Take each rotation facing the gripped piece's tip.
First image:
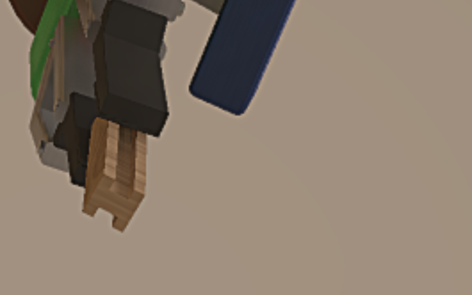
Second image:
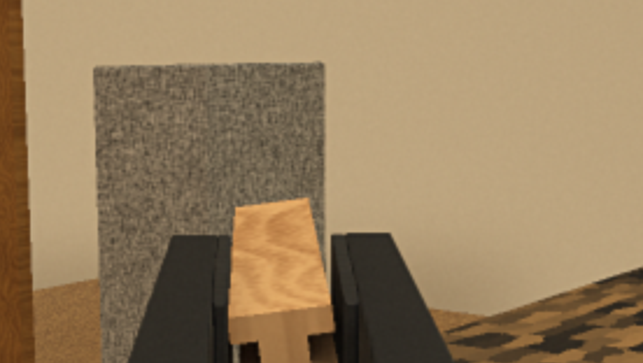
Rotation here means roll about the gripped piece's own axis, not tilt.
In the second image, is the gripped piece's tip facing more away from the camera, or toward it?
away
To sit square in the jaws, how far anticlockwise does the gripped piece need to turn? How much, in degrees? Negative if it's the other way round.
7
